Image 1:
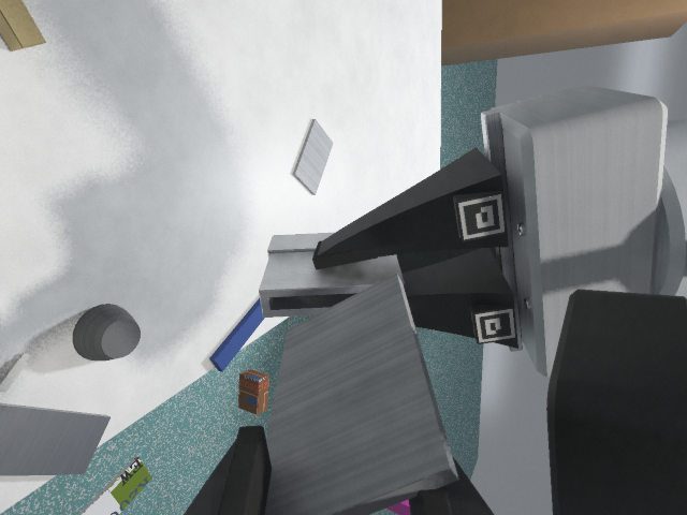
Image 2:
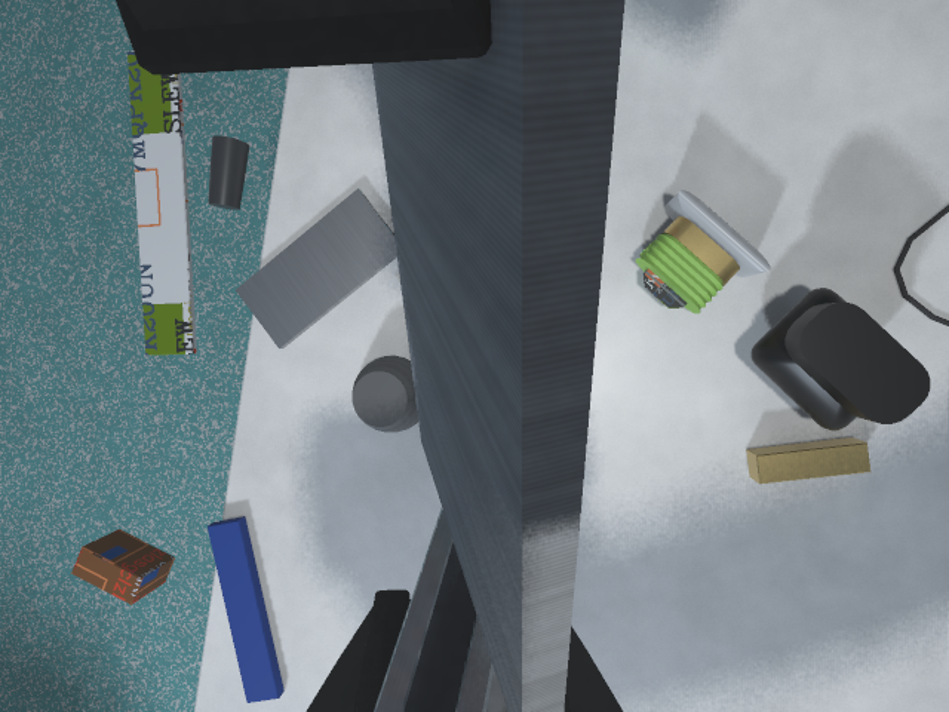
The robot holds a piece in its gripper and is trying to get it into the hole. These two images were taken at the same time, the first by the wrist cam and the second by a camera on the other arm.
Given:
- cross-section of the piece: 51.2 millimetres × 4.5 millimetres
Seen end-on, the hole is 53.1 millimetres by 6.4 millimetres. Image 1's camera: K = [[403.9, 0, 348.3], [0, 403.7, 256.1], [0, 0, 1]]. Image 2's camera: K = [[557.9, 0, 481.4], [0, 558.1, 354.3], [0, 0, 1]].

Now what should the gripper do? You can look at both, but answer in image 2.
Turn the piece 28.3° clockwise, as seen from its tail end. Move the piece 1 mm left and 5 mm to the far side. Then slide it straight in.

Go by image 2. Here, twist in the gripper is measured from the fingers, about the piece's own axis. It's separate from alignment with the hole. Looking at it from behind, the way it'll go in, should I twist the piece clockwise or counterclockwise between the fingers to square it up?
clockwise

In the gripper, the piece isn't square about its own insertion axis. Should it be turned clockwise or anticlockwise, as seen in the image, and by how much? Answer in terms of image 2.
clockwise, 28.3°

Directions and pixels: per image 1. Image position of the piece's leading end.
(343, 306)

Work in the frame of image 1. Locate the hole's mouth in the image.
(332, 301)

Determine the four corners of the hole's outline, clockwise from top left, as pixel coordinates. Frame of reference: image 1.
(268, 297), (395, 291), (395, 304), (270, 310)

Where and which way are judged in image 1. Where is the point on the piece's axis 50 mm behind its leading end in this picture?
(344, 400)

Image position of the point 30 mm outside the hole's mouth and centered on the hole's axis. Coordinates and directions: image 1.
(331, 347)

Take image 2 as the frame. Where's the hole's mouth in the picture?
(468, 558)

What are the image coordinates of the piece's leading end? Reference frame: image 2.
(473, 553)

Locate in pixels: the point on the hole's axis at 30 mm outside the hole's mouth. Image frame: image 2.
(452, 408)

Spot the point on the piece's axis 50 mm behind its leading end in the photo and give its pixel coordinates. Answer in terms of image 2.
(448, 210)

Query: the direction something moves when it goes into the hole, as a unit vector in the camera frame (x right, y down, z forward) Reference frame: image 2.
[0.06, 0.84, 0.55]

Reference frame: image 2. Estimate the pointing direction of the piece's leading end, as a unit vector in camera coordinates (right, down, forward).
[0.04, 0.84, 0.55]

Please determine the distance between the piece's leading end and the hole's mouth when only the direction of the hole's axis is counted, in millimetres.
7 mm

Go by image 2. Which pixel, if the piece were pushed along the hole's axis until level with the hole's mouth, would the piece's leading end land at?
(476, 585)

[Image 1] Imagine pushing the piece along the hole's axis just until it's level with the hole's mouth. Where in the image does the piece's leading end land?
(342, 296)
